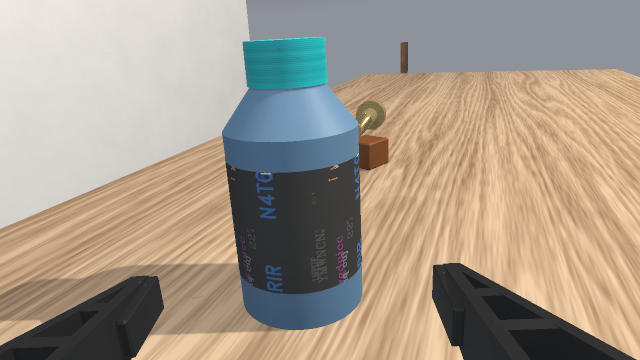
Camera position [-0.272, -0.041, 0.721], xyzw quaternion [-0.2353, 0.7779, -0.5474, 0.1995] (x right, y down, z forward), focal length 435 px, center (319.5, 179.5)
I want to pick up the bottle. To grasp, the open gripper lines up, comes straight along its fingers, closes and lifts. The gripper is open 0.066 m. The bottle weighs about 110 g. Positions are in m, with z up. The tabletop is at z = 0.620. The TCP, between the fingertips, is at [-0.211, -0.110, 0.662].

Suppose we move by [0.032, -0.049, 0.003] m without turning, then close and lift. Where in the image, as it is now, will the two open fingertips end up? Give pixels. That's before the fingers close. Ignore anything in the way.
[222, 196] and [401, 188]

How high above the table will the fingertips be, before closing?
0.045 m

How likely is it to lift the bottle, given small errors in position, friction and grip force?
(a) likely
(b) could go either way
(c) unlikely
a
